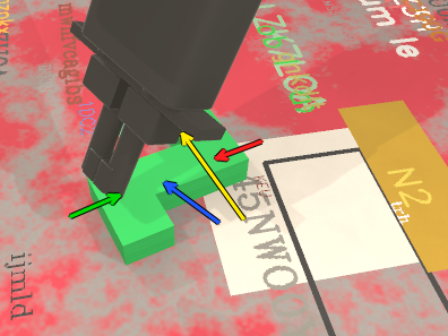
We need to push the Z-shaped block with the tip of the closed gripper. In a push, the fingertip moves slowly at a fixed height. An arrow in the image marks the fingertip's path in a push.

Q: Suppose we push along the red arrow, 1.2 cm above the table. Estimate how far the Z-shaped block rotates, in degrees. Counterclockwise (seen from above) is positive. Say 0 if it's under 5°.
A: 0
